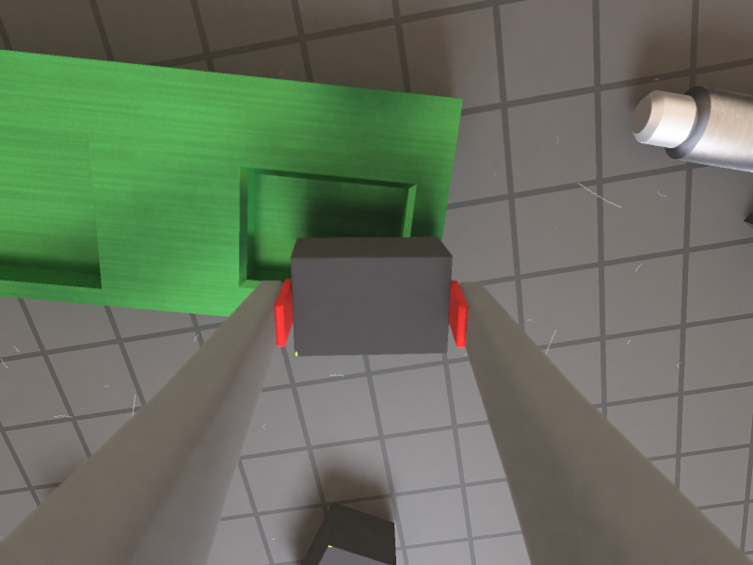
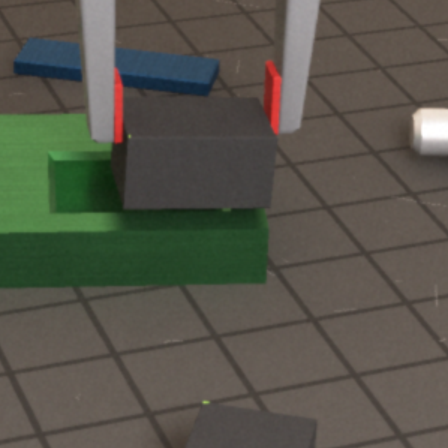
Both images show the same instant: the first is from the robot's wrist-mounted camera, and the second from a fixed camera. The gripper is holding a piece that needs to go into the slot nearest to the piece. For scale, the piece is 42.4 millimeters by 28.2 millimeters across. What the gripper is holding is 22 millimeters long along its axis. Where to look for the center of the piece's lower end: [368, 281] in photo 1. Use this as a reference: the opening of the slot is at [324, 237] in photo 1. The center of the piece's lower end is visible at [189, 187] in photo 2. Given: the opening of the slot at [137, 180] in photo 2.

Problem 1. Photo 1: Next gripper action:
Tilt the piece's back end 3 degrees left and 3 degrees to the far side, pivoting on its leading end. Turn it 5 degrees clockwise, as seen from its back end. Shift the piece 15.2 mm left and 10.7 mm to the near side. Then push it straight in.
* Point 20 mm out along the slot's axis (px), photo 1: [318, 257]
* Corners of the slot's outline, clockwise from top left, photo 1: [246, 174], [409, 190], [396, 295], [245, 282]
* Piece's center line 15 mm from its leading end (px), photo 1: [370, 298]
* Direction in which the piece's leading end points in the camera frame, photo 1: [-0.06, -0.31, 0.95]
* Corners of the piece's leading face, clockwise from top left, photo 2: [110, 166], [251, 165], [270, 208], [123, 209]
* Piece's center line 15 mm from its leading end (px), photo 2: [193, 139]
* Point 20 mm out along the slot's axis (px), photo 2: [137, 119]
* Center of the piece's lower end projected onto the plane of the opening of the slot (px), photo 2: [189, 199]
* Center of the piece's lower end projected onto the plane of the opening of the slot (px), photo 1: [368, 277]

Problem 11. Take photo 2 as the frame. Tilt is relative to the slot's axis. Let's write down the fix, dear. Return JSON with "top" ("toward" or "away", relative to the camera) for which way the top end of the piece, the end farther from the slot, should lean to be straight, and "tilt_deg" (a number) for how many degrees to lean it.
{"top": "toward", "tilt_deg": 3}
